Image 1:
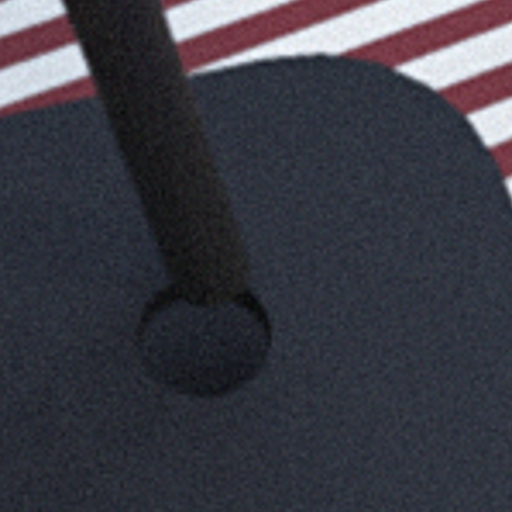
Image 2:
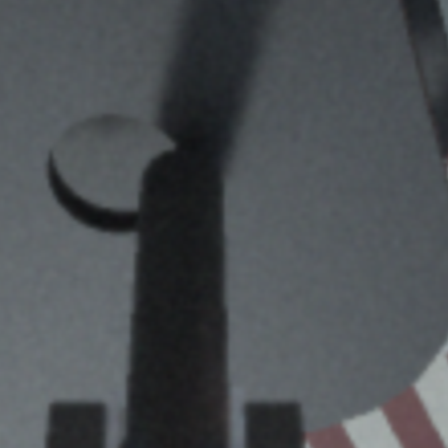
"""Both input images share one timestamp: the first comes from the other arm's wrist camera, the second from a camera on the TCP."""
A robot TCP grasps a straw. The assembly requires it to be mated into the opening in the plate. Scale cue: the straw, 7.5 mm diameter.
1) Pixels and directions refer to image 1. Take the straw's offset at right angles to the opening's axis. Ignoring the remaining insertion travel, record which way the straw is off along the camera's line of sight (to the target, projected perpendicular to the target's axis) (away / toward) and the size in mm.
Away, 5.9 mm

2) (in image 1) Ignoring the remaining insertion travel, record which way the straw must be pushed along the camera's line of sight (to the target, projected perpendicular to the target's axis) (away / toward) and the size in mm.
Toward, 5.9 mm

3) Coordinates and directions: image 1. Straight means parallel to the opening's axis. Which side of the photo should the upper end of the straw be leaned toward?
The right.

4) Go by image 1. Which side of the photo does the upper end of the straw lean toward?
The left.

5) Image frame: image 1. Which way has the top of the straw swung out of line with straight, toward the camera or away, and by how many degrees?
Away from the camera, 4°

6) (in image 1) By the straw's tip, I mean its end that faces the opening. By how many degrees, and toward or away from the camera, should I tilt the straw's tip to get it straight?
4 degrees, away from the camera.

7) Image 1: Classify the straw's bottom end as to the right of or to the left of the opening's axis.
right
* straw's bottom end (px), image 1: (211, 273)
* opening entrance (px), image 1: (203, 335)
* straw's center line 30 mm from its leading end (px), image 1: (135, 67)
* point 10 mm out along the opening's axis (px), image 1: (202, 279)
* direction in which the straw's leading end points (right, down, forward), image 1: [0.19, 0.67, 0.72]
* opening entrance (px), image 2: (116, 175)
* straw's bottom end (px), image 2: (181, 187)
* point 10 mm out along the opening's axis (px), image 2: (105, 236)
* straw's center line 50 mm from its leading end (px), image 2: (177, 442)
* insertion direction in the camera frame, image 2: [0.02, -0.64, 0.77]
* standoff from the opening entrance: 0.9 mm
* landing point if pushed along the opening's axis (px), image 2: (182, 182)
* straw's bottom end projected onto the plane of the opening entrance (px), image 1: (211, 277)

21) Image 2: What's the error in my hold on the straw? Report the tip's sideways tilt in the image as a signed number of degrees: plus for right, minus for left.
-2°

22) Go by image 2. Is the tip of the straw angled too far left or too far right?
Too far left
